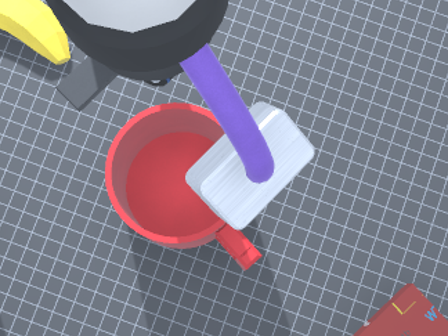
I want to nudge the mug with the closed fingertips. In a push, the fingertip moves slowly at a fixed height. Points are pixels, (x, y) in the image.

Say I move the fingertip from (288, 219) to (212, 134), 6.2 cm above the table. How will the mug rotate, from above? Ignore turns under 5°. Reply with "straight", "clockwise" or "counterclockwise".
counterclockwise
